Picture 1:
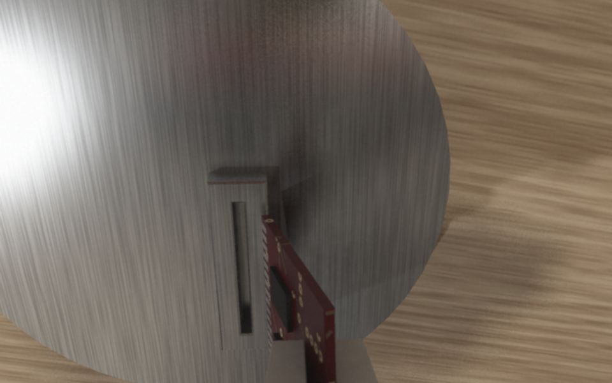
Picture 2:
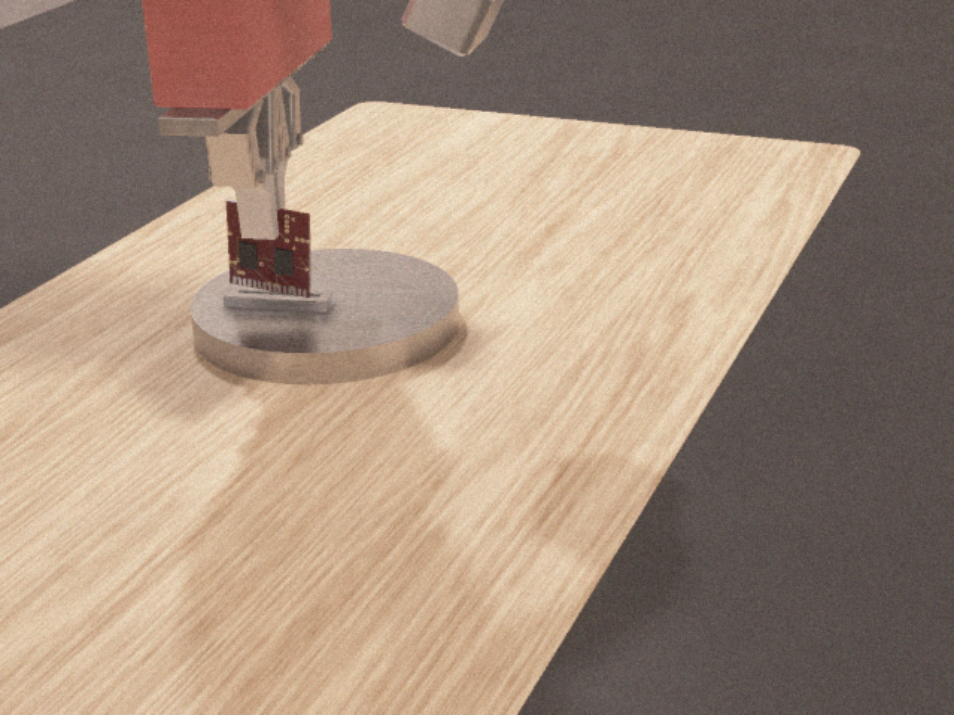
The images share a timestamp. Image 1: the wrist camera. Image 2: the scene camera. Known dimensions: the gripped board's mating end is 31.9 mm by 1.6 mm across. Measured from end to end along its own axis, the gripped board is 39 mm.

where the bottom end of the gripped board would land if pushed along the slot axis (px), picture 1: (269, 277)
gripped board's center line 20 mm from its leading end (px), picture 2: (269, 248)
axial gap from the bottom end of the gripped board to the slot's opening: 3.8 mm
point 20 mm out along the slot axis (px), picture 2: (274, 245)
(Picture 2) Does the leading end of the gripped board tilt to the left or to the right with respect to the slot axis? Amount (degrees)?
left, 3°
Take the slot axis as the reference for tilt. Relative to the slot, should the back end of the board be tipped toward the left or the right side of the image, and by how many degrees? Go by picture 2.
Toward the left side, 3 degrees
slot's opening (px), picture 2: (278, 293)
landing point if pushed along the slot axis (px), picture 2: (271, 298)
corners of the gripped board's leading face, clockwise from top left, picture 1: (261, 215), (269, 214), (276, 354), (269, 355)
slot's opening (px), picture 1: (242, 272)
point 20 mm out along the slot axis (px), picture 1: (235, 336)
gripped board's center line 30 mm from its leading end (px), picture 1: (312, 371)
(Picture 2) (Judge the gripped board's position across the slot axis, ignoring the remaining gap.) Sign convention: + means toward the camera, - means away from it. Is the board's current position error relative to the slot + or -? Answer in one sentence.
The error is +.
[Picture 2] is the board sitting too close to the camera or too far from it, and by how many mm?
too close to the camera, 4.8 mm
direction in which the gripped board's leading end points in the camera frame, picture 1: [-0.29, -0.29, 0.91]
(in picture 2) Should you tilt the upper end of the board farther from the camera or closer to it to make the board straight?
farther
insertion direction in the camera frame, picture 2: [0.02, 0.90, 0.43]
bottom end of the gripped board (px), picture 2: (270, 289)
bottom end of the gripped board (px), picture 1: (269, 287)
